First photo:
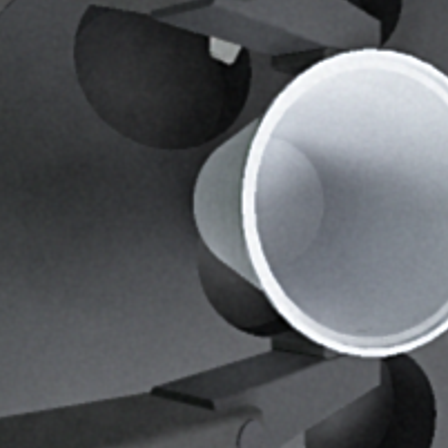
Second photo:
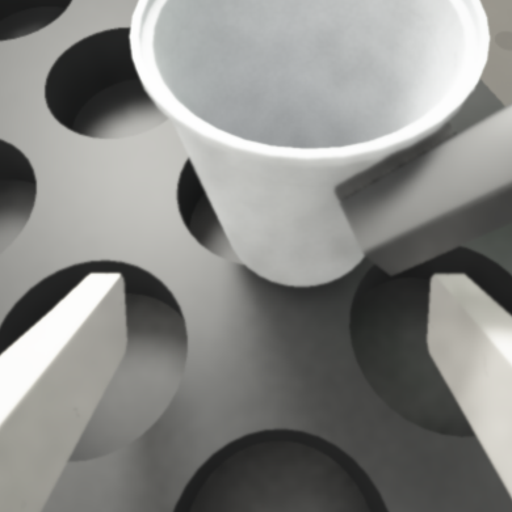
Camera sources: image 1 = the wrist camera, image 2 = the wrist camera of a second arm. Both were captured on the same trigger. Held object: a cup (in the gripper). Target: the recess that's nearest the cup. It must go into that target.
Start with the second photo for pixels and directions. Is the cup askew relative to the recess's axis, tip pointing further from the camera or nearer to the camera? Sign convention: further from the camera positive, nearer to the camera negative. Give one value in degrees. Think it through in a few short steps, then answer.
If it were straight, the cup would be seen about 28° from end-on
It's seen about 31° from end-on
Its rear end leans 31 - 28 = 3° further from the camera, so its tip points nearer to the camera
Answer: -3
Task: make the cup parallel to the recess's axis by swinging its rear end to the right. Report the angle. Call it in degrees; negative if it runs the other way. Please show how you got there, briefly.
Tip at (300, 217)
50 mm back along its center line: (306, 51)
If it were straight, that would be at (313, 63)
The difference has a component of 6.6 px to the left
At about 6.56 px/mm, that's 6.6 / 6.56 = 1.0 mm
Its rear end leans asin(1.0 / 50) = 1° that way, so its tip points to the right
Answer: 1
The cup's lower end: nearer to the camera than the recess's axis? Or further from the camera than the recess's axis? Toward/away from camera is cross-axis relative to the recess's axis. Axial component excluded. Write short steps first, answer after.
The second photo: tip at (300, 217), recess at (260, 187)
The first photo: tip at (262, 202), recess at (277, 255)
Let g be the gap along the axis, d the offset away from the second photo's camera, and s the offset to the right in the second photo
s ≈ 9.5 mm
In the second photo it looks -7.3 mm out along the axis: 0.51 g + 0.86 d - 0.06 s = -7.3
In the first photo it looks -12.6 mm across the axis (down is positive): 0.97 d - 0.25 s = -12.6
Solving: g = 4.6 mm, d = -10.5 mm
Answer: nearer
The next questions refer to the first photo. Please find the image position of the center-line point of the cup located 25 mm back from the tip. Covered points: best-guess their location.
(306, 202)
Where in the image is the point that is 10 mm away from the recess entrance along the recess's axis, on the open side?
(293, 255)
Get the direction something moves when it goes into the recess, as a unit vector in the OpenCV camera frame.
[-0.47, 0.05, 0.88]
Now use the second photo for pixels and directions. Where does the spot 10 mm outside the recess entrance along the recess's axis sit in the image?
(259, 165)
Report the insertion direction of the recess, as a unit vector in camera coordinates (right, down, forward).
[0.01, 0.51, 0.86]
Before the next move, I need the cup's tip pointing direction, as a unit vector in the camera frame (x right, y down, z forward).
[0.03, 0.55, 0.84]
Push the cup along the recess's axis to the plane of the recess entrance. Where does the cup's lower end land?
(299, 225)
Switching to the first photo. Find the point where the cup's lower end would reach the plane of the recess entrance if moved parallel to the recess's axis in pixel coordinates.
(256, 203)
